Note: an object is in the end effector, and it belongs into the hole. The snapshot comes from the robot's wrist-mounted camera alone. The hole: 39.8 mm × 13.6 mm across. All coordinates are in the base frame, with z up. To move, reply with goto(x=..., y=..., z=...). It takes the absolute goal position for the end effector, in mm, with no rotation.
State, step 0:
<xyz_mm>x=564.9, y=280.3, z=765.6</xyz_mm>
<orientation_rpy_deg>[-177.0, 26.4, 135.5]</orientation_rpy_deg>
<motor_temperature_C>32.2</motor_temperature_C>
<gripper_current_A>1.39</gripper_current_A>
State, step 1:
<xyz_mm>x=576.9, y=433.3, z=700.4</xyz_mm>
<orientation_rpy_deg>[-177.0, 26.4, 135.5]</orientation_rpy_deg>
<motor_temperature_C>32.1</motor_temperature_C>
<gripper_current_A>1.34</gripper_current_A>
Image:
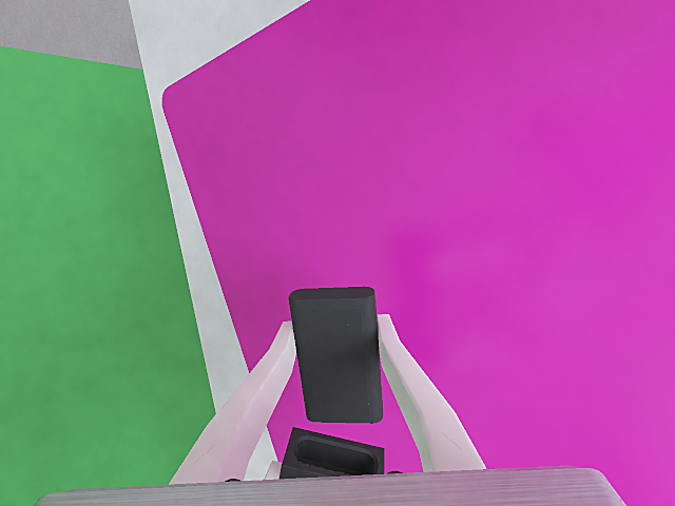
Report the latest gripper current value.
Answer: 1.34 A
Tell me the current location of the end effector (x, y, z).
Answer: x=576.9, y=433.3, z=700.4
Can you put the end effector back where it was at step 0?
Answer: goto(x=564.9, y=280.3, z=765.6)
